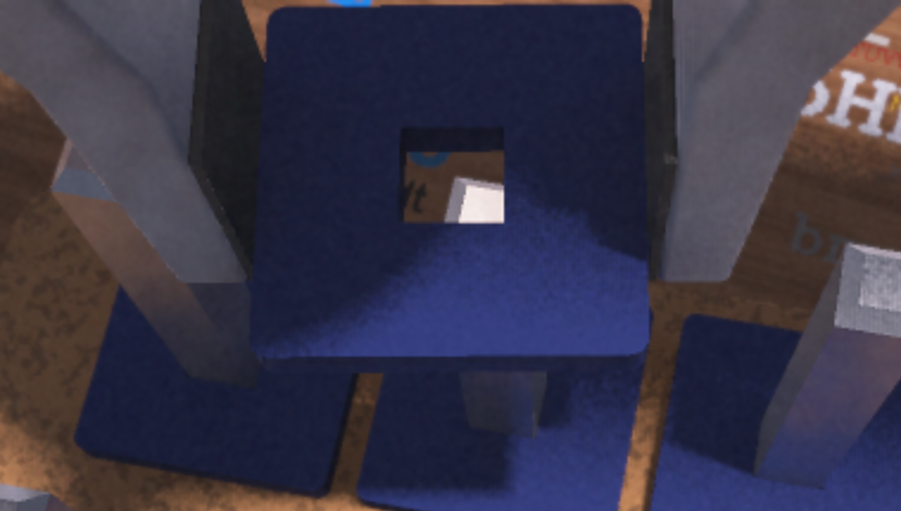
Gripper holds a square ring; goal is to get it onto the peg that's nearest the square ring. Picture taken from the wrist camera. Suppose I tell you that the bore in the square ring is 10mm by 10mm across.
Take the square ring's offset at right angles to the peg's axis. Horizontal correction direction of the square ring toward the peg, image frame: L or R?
R

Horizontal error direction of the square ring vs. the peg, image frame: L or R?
L

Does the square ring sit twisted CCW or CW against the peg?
It sits twisted 11° CCW.

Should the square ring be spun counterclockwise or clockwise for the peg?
Clockwise
